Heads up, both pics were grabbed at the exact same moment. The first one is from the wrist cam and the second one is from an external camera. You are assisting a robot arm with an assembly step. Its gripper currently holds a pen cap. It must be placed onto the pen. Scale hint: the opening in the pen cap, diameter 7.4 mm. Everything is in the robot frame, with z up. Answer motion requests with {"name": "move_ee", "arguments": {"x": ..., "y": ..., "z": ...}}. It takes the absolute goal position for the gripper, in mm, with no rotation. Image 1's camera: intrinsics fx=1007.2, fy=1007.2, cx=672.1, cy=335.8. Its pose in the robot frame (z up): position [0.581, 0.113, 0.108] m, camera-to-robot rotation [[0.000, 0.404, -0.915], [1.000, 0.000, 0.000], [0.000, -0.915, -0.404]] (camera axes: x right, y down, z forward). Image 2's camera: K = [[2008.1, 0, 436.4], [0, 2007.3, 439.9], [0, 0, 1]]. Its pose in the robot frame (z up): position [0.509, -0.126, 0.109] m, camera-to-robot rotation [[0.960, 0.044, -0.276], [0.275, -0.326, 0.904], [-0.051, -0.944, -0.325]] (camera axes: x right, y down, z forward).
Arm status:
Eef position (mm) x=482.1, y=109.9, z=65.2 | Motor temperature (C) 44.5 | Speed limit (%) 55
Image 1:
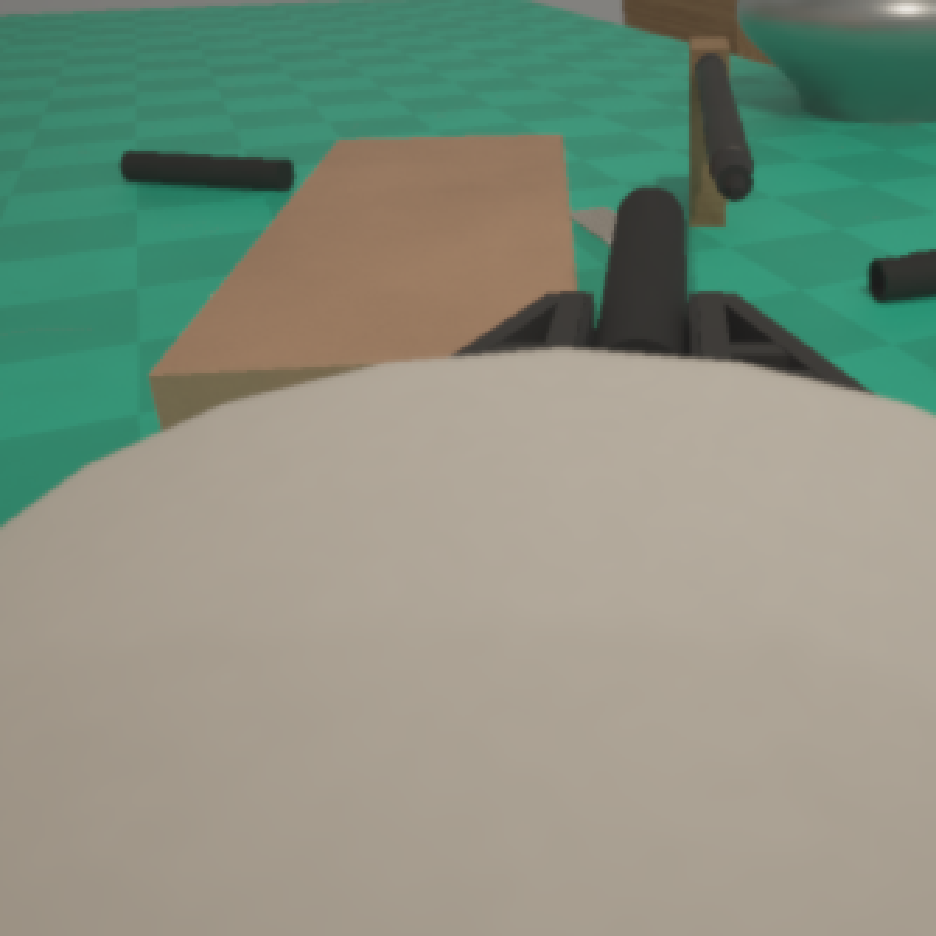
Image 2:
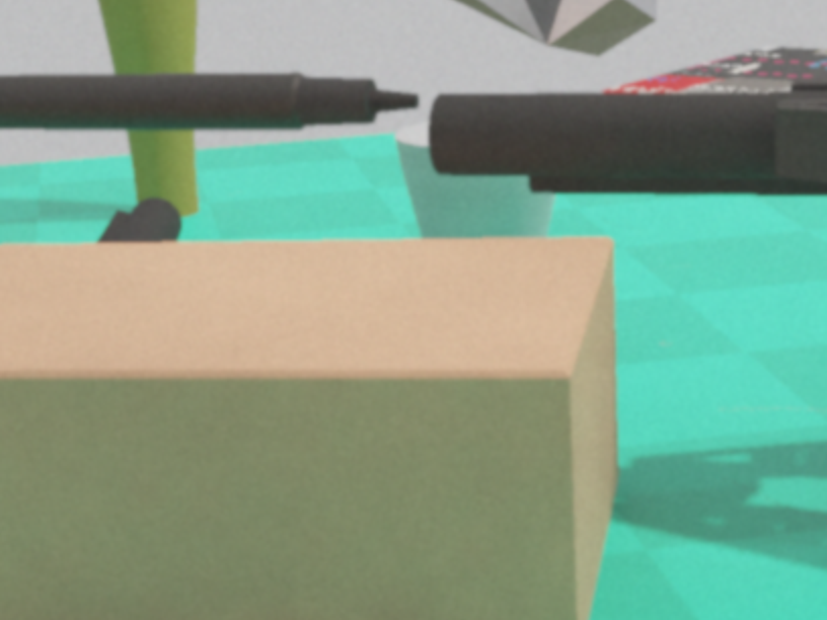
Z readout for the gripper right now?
65.2
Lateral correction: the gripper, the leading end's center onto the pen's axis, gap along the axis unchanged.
{"name": "move_ee", "arguments": {"x": 482.1, "y": 123.0, "z": 67.1}}
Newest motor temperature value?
44.5 C
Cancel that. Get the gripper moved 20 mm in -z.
{"name": "move_ee", "arguments": {"x": 482.1, "y": 109.9, "z": 45.2}}
